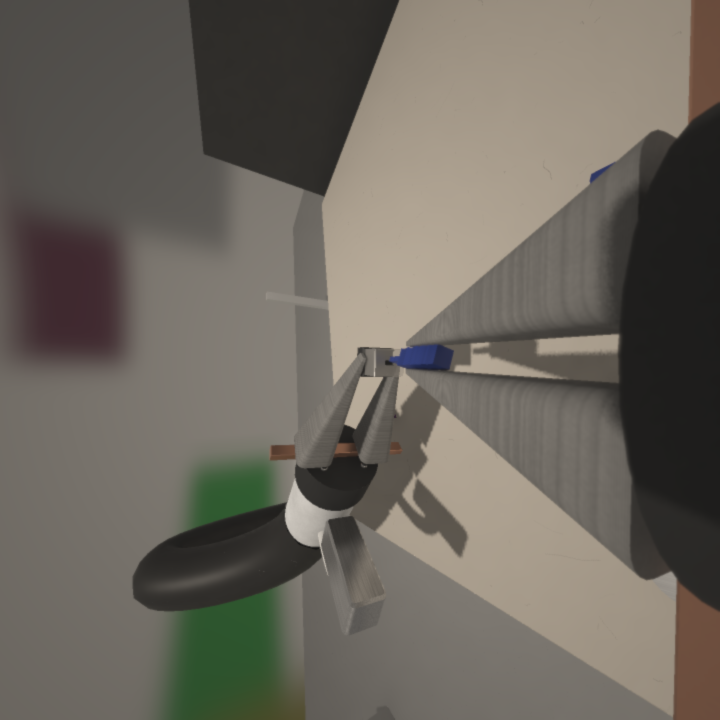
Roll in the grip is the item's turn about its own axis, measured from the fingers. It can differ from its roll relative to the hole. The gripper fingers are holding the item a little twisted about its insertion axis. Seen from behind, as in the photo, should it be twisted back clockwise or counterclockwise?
Counterclockwise
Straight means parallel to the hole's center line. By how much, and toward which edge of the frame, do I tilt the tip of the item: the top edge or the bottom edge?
3° toward the top edge
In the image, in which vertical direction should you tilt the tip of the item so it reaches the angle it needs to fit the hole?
Up
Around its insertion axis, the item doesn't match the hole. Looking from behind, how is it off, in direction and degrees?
Clockwise by 17°
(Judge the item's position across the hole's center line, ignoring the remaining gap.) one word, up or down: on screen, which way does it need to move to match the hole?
down
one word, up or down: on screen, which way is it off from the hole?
up
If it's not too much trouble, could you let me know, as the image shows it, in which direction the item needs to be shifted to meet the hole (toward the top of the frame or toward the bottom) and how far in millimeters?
Toward the bottom of the frame, 1 mm
